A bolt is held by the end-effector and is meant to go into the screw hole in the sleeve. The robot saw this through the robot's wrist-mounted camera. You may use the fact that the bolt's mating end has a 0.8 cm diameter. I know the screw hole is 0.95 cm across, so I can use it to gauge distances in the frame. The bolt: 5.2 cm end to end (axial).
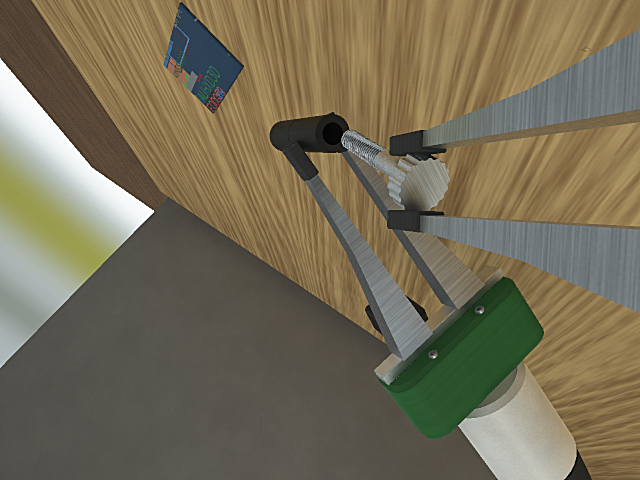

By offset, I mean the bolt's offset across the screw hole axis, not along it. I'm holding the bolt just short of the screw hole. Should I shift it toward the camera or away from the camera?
I should shift it toward the camera.
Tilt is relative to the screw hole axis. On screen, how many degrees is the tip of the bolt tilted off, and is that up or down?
17.7°, up
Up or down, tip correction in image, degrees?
Down 17.7°
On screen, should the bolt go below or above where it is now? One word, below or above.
above
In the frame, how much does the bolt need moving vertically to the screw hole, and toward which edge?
2.2 mm, toward the top edge
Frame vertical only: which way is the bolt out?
Toward the bottom
